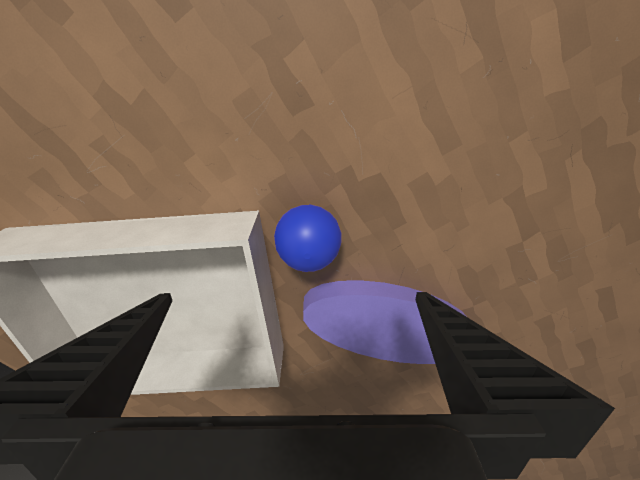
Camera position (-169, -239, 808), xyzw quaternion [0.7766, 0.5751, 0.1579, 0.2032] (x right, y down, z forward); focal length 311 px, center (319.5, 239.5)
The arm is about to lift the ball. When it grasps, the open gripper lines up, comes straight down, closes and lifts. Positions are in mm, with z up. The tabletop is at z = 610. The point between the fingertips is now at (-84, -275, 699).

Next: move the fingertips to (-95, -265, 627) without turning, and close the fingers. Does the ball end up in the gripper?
No.

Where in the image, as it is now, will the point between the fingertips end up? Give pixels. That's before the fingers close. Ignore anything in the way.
(310, 205)
